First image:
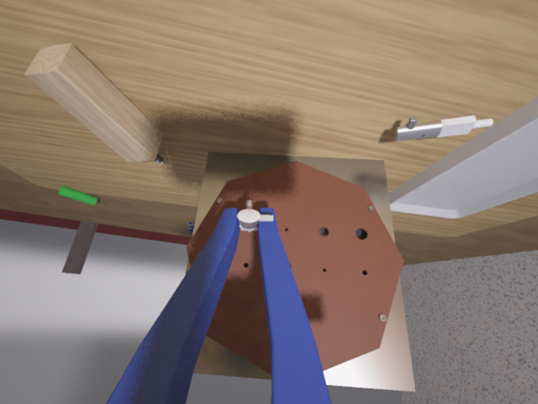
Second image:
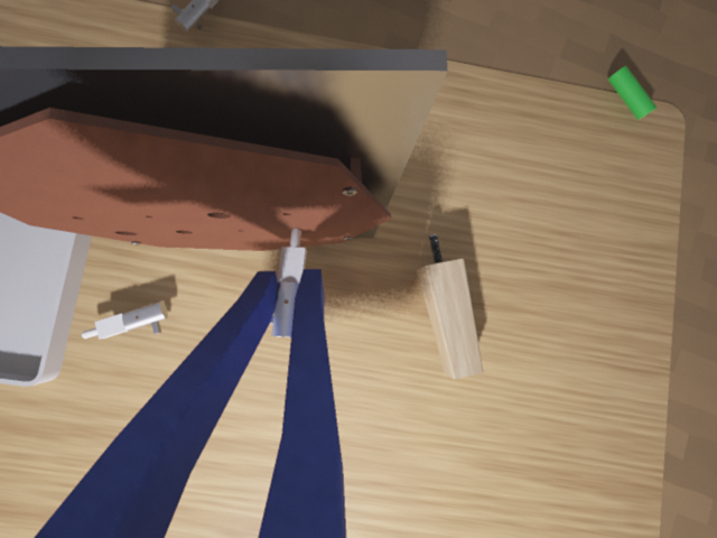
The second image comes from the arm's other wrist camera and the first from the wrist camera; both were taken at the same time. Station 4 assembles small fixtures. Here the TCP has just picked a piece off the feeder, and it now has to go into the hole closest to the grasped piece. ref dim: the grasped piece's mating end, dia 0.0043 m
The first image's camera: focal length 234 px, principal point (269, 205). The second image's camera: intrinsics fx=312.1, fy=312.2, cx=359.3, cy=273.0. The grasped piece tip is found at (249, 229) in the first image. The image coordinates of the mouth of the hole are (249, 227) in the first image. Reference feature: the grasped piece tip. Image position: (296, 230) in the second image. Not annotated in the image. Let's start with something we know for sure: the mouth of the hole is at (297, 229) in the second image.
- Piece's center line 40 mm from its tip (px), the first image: (249, 218)
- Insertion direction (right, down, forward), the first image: [0.01, 0.37, 0.93]
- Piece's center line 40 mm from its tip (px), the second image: (286, 318)
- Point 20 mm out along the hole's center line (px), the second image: (297, 273)
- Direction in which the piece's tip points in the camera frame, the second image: [0.06, -0.97, 0.24]
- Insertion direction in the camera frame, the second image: [-0.03, -1.00, 0.09]
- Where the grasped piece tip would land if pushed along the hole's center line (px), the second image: (296, 229)
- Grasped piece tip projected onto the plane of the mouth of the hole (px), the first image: (249, 229)
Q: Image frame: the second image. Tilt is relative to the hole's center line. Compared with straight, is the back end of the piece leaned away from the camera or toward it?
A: Toward the camera
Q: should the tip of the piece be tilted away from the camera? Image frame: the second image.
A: no
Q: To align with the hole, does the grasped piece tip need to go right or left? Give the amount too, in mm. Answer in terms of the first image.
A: Right, 1 mm
